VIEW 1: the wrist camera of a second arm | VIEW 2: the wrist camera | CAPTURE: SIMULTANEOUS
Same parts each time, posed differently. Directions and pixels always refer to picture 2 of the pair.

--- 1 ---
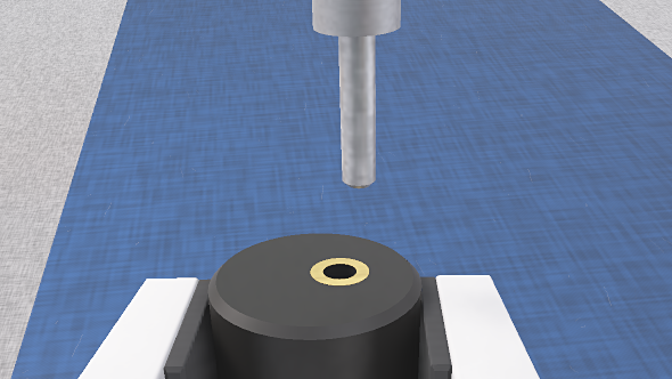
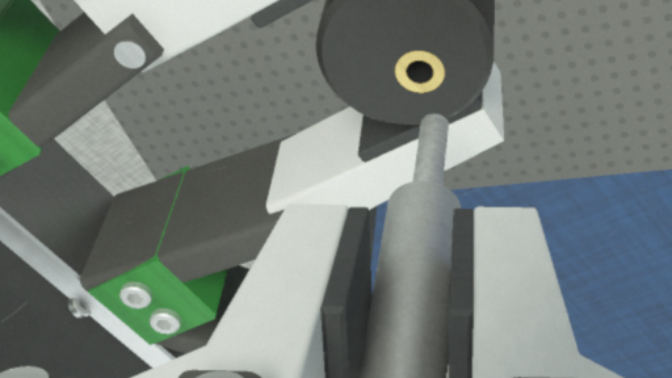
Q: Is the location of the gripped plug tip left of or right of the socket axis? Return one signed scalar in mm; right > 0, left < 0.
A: 3
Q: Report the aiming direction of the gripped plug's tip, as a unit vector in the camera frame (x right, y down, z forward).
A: [0.07, -0.70, 0.71]

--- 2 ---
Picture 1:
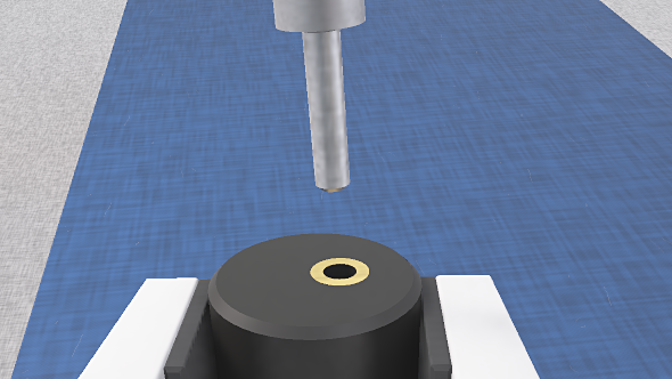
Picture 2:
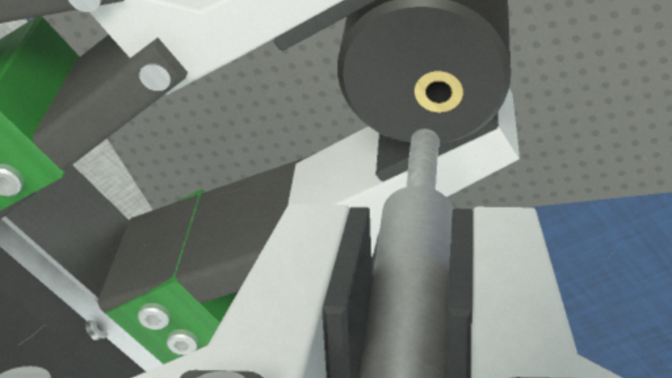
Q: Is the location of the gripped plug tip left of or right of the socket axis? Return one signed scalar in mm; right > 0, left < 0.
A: -2
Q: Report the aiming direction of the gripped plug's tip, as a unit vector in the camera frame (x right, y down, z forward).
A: [0.04, -0.63, 0.78]

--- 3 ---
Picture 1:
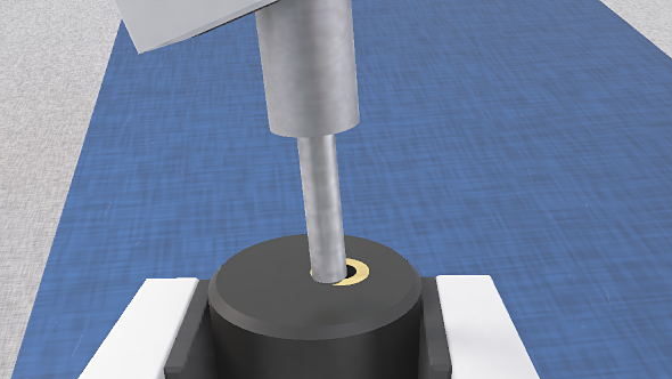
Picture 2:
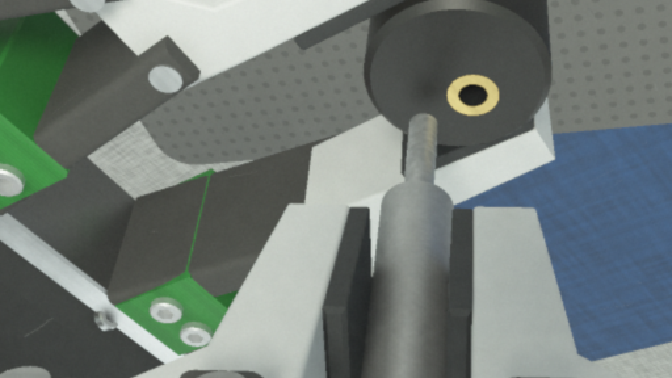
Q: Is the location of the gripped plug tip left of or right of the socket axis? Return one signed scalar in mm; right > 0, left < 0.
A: -7
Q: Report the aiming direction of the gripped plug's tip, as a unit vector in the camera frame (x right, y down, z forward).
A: [0.03, -0.70, 0.71]

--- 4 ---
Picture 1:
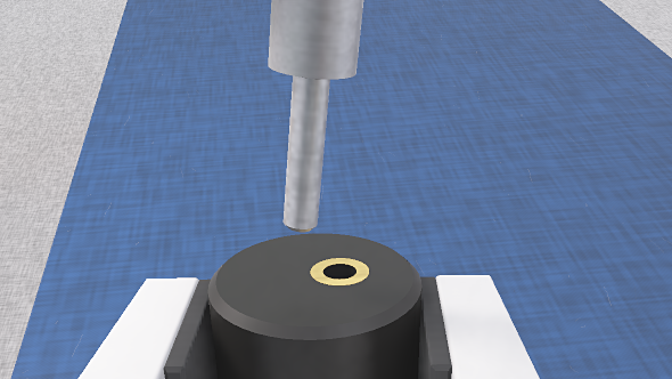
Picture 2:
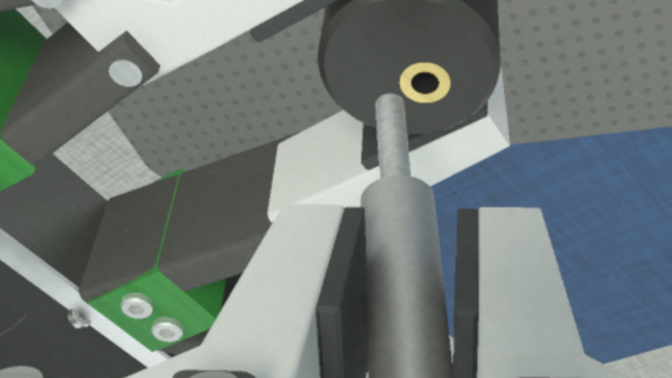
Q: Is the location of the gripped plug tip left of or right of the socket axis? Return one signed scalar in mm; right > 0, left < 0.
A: -5
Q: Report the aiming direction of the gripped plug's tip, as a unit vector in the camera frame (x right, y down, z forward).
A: [-0.09, -0.78, 0.62]

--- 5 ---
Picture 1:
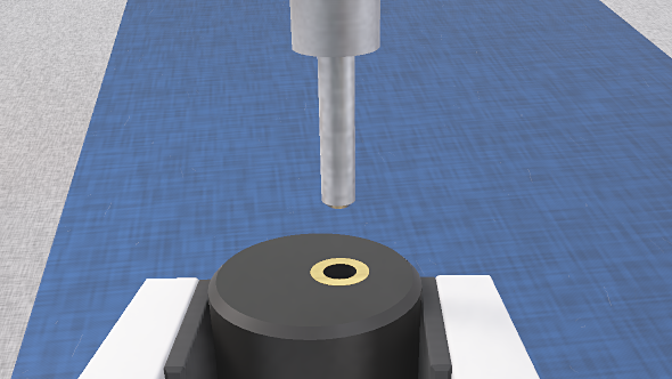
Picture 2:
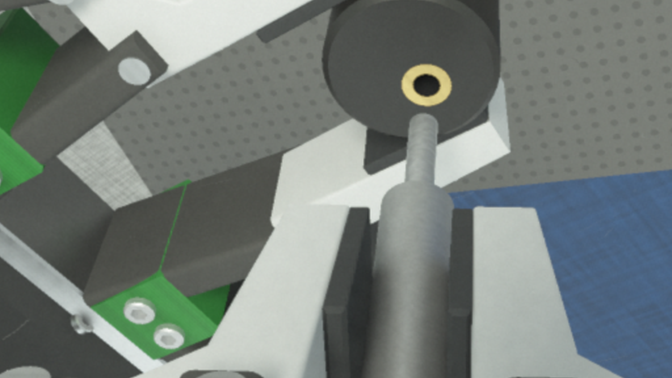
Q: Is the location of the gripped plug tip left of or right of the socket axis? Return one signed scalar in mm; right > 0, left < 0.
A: 0
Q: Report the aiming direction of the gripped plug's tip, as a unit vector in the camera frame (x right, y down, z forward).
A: [0.03, -0.70, 0.71]

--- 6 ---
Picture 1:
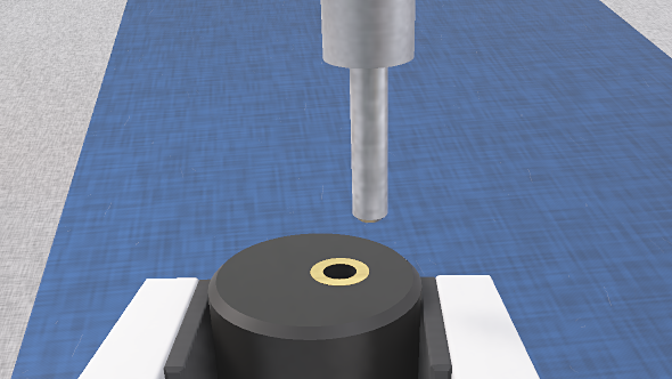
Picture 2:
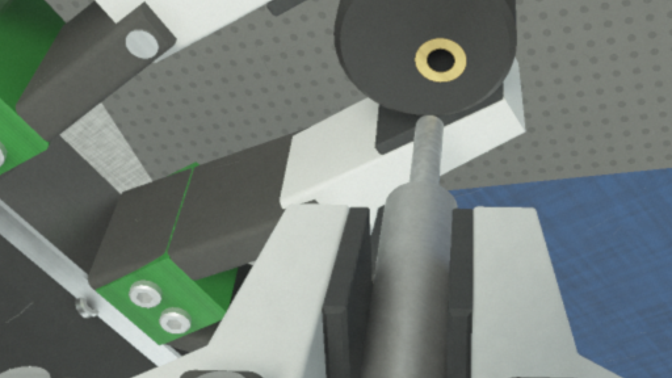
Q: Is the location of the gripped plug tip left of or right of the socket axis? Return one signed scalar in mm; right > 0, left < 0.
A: -1
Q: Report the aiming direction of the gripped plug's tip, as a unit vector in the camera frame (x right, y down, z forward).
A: [0.06, -0.69, 0.72]
